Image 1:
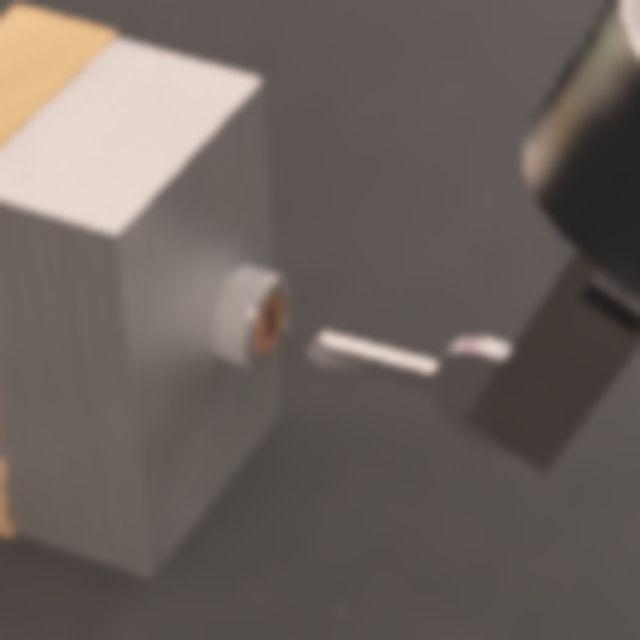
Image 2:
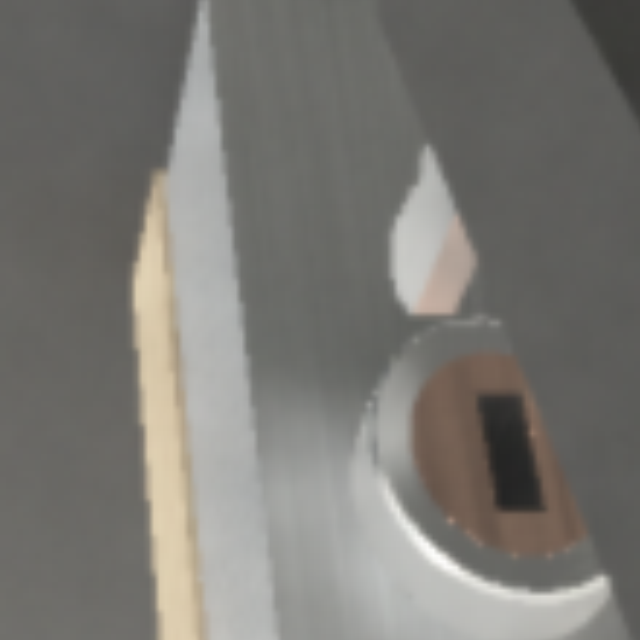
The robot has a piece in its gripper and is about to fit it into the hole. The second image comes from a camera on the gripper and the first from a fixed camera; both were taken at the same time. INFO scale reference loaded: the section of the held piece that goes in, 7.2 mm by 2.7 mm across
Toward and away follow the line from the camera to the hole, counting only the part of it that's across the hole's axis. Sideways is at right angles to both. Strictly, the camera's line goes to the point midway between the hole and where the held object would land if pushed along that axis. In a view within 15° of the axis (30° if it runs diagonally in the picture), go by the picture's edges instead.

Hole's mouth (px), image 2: [509, 451]
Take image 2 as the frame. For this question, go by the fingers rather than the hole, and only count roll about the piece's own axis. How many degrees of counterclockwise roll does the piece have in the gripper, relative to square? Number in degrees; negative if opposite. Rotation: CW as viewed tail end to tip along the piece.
0
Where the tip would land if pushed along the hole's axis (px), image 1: [285, 339]
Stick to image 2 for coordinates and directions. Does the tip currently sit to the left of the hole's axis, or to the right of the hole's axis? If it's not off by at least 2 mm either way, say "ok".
Left
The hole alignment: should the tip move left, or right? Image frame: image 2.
Right
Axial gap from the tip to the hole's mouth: 5.5 mm
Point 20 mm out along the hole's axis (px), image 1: [361, 350]
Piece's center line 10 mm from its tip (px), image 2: [441, 214]
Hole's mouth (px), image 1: [269, 322]
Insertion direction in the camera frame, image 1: [-0.93, -0.27, 0.25]
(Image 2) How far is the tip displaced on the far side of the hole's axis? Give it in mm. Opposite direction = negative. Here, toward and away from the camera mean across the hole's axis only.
+4.7
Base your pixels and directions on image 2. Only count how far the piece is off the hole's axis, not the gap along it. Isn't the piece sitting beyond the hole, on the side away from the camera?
Yes
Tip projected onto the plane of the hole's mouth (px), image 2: [400, 318]
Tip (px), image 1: [310, 347]
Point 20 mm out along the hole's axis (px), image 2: [576, 311]
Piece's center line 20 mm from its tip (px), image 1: [400, 371]
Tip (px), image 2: [414, 280]
